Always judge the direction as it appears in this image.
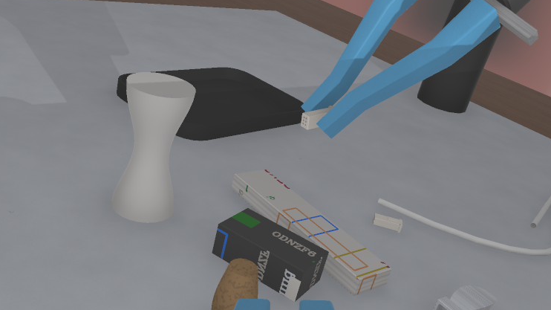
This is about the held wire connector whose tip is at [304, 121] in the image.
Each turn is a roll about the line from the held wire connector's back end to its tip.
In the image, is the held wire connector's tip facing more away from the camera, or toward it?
toward
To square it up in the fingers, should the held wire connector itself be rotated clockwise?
yes
